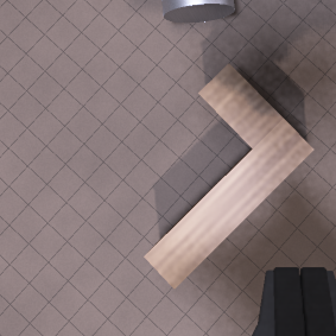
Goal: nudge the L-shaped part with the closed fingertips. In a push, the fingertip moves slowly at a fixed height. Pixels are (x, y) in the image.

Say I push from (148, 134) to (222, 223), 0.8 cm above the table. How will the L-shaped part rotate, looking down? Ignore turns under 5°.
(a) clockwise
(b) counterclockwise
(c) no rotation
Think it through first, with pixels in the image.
In the image, it goes mostly down.
The center of mass is at (235, 170).
The push's line passes left of the center of mass.
Pushing down, left of the center of mass, turns it counterclockwise.
Answer: b
